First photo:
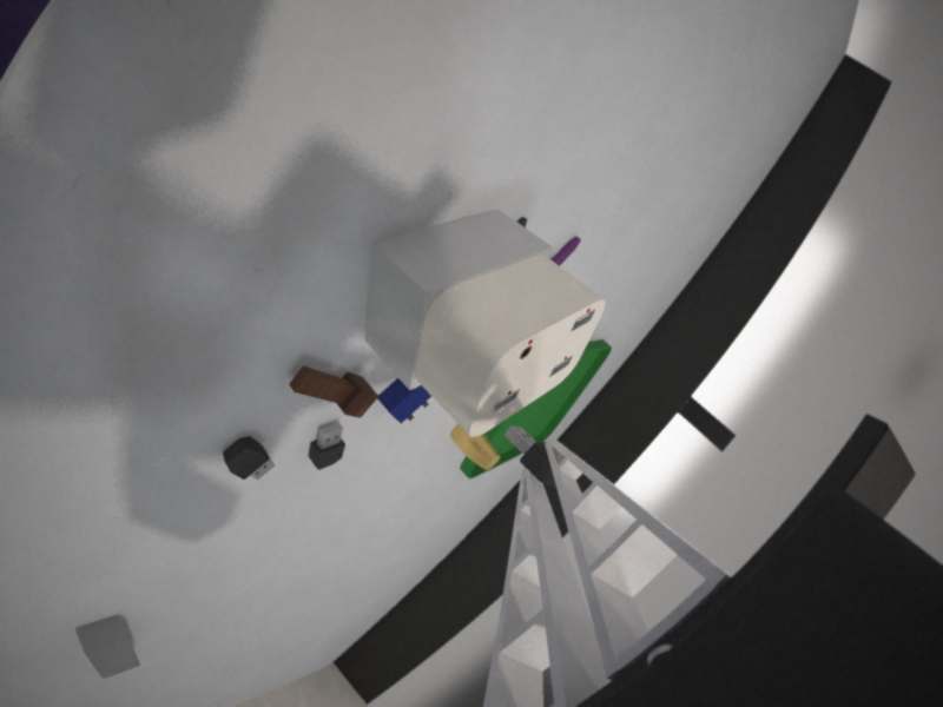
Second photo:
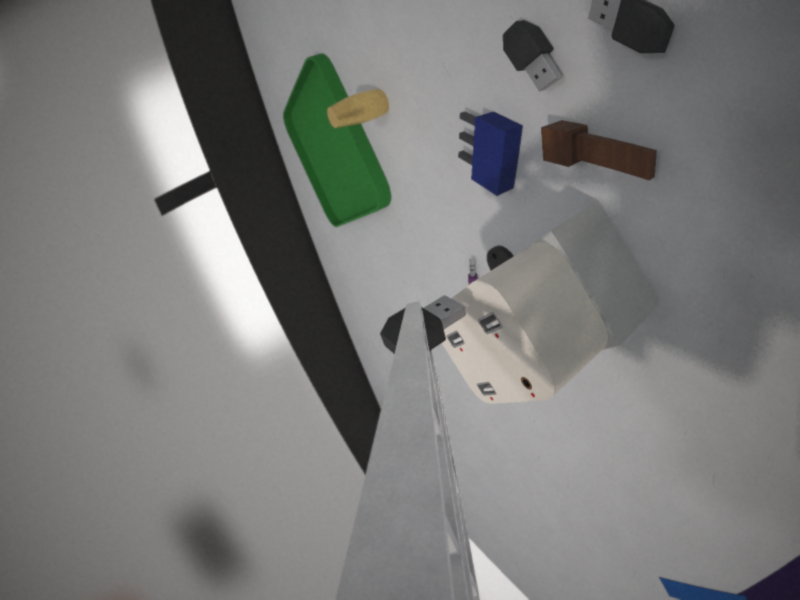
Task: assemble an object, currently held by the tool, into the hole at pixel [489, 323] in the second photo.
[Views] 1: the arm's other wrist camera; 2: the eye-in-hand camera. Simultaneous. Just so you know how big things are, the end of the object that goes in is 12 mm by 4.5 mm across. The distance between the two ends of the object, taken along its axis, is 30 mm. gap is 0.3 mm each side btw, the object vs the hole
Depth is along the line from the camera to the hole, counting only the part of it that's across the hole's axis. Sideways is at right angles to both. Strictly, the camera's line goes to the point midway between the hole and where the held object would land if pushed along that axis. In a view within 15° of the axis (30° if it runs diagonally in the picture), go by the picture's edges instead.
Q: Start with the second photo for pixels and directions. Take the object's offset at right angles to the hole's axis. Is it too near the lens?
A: No
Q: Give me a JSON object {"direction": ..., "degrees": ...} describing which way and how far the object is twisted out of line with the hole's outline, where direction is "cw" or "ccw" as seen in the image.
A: {"direction": "cw", "degrees": 39}
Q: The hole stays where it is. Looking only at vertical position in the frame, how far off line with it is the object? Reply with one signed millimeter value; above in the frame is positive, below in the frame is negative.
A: +12.9 mm
